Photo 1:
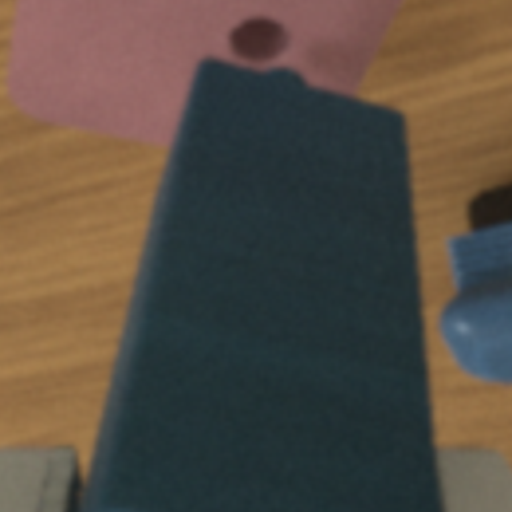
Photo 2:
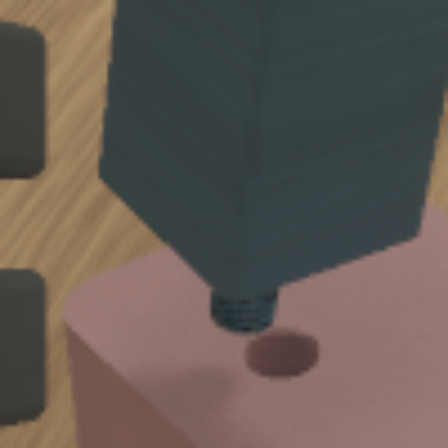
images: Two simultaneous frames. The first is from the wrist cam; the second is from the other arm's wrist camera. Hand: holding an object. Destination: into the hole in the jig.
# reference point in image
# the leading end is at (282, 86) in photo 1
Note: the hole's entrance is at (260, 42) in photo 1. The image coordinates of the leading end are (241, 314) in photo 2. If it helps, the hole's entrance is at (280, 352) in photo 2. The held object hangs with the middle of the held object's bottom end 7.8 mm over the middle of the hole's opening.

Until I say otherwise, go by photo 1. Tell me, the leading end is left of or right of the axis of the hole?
right

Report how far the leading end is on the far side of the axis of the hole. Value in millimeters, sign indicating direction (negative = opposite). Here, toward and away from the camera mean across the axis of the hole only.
3.7

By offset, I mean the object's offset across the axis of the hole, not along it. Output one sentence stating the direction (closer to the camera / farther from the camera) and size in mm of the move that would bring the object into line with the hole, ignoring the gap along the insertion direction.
Move it 3.7 mm closer to the camera.

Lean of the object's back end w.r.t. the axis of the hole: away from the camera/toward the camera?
toward

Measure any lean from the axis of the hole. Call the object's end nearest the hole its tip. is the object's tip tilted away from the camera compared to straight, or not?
yes

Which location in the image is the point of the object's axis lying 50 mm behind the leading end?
(260, 320)

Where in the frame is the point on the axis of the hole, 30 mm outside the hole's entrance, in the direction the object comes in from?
(255, 168)

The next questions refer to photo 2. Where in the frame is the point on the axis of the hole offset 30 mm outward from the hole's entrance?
(278, 182)

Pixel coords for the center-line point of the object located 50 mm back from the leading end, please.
(285, 15)

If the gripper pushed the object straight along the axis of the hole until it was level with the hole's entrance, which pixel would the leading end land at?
(243, 357)

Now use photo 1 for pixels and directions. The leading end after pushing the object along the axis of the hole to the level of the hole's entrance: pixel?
(282, 57)

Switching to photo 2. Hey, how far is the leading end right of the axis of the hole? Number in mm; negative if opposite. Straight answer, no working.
-5.6

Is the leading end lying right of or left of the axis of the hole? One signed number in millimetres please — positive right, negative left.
-5.6
